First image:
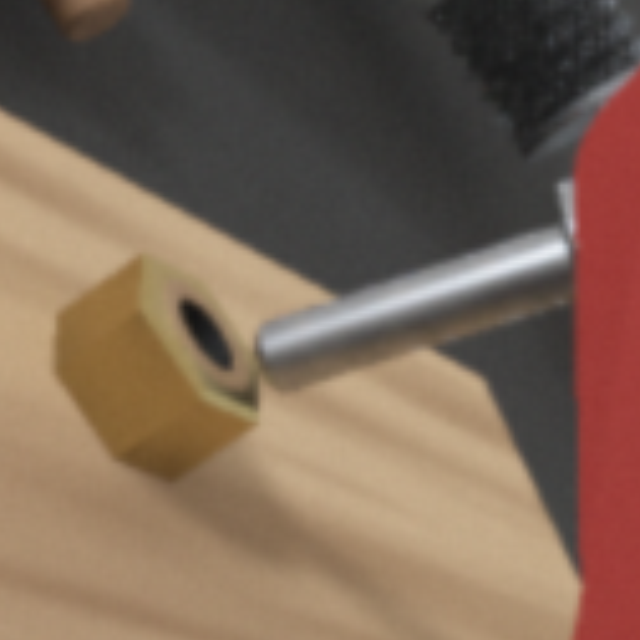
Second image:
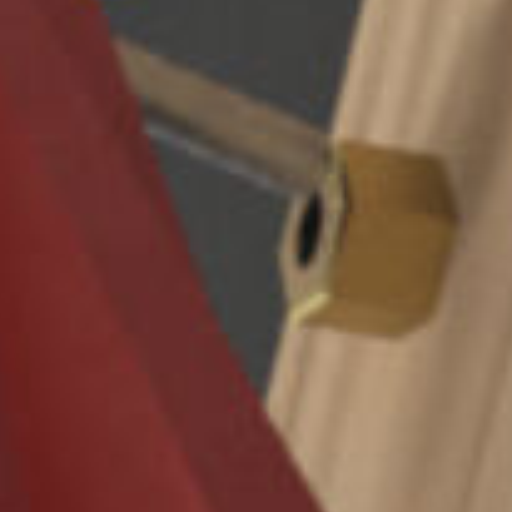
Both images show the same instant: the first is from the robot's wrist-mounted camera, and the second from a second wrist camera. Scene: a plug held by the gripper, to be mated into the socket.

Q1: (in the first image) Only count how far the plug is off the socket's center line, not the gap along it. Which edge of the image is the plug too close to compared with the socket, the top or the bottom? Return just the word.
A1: bottom
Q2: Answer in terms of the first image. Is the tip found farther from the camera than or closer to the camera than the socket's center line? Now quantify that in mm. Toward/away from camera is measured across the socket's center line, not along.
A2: 2 mm farther
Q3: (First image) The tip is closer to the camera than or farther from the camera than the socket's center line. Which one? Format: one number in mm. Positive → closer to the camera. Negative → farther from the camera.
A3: -2
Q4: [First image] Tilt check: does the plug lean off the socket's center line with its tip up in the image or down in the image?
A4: Up
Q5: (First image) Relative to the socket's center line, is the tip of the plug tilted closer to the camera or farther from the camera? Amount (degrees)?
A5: 8 degrees closer
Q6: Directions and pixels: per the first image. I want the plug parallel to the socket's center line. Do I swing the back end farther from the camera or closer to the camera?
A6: Closer
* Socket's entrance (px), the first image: (206, 334)
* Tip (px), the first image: (262, 362)
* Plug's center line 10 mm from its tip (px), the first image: (439, 304)
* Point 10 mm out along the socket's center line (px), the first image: (356, 229)
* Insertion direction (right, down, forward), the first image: [-0.80, 0.53, 0.28]
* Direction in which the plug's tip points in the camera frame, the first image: [-0.94, 0.30, 0.13]
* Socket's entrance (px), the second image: (310, 230)
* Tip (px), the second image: (317, 169)
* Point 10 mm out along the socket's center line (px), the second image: (136, 199)
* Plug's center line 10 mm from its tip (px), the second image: (166, 99)
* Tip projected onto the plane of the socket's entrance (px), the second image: (331, 172)
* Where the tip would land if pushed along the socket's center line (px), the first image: (251, 370)
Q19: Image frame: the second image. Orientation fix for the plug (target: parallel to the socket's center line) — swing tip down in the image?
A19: No
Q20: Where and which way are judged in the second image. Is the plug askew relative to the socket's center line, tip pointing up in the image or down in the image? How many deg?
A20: 13 degrees down
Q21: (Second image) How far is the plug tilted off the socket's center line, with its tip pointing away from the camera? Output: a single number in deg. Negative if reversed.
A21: 12
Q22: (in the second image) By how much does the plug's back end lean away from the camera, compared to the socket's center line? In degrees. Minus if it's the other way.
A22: -12
